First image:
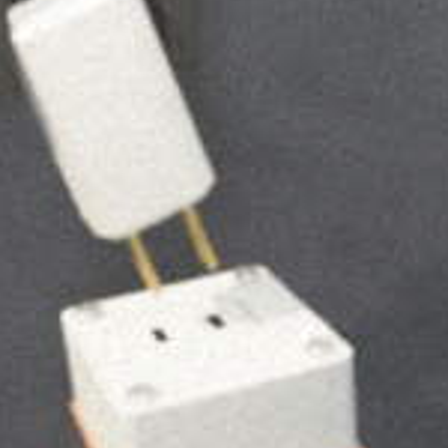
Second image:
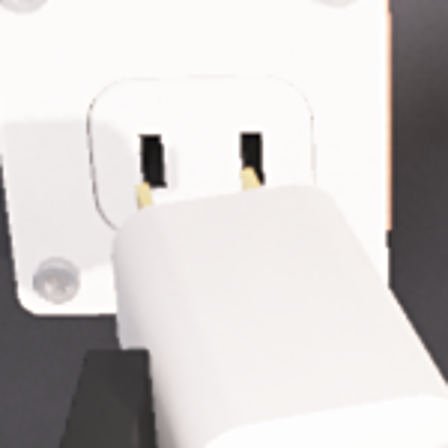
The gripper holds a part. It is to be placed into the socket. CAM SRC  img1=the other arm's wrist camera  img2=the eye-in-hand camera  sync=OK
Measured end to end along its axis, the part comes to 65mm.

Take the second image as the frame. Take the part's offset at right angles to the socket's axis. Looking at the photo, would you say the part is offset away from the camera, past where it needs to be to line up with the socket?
No

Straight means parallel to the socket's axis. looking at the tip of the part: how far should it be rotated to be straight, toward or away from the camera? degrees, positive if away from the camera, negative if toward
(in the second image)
-3°

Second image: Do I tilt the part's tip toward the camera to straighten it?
Yes.

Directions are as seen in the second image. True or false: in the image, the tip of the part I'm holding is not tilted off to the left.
False

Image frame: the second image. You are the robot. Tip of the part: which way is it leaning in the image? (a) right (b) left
b
